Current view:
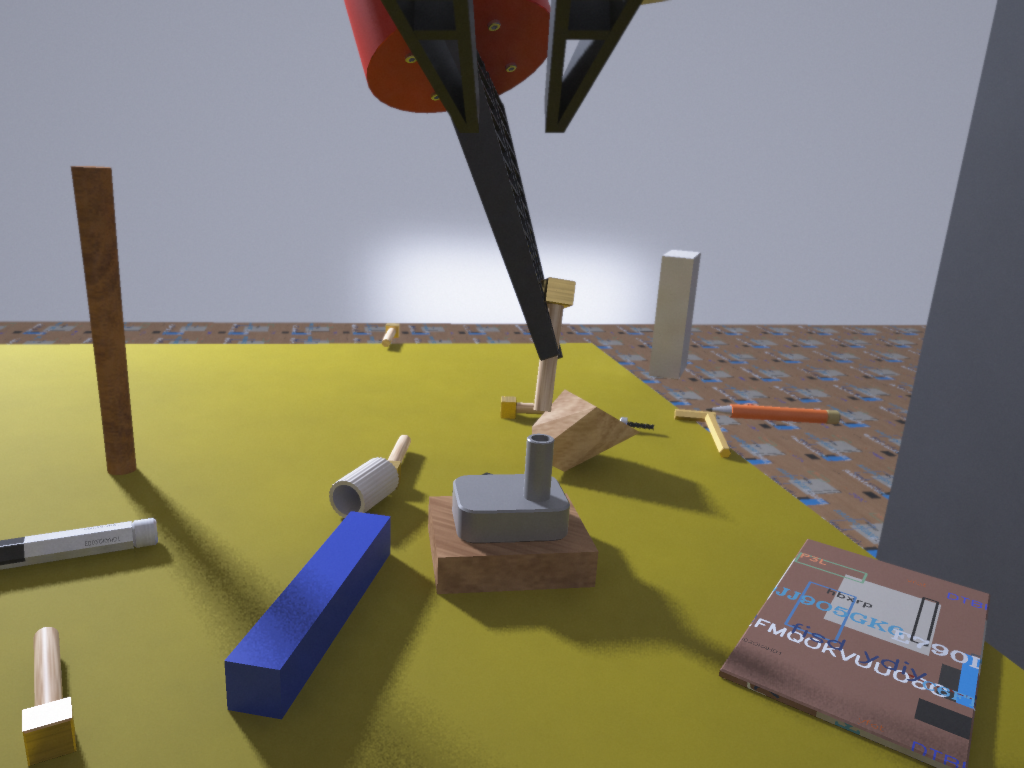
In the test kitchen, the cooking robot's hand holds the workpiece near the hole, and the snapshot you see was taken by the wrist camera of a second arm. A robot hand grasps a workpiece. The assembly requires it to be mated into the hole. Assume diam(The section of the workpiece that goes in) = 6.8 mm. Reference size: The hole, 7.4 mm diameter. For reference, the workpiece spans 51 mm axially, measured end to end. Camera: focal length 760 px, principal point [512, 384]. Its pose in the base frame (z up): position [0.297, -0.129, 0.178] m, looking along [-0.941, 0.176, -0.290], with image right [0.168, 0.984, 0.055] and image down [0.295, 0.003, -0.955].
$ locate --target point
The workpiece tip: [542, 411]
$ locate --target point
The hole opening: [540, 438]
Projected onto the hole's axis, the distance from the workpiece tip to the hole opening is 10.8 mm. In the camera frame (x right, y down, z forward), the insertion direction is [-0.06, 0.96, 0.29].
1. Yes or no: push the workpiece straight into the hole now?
No. Tilt the workpiece's top 3 degrees left and 19 degrees closer to the camera, pivoting on its tip. Shift the workpiece 0.9 mm closer to the camera. Then slide it straight in.
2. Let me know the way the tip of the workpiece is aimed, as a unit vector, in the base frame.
[0.30, -0.12, -0.94]
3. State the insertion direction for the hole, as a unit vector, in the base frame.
[0.00, 0.00, -1.00]
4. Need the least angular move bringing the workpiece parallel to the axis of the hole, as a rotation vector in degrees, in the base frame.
[7, 18, 0]
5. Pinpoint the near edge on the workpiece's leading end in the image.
[542, 411]
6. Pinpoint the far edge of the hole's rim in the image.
[540, 434]
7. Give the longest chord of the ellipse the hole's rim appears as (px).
19 px
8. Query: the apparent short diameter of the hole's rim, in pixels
7 px
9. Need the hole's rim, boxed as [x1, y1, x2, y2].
[531, 434, 550, 441]
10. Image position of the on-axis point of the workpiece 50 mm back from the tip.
[557, 282]
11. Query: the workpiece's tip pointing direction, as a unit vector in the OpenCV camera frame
[-0.12, 0.99, -0.03]
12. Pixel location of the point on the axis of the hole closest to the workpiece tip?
[542, 411]
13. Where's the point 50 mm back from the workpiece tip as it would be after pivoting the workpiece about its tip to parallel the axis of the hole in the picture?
[551, 281]
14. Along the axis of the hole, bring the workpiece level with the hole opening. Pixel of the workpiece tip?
[540, 437]
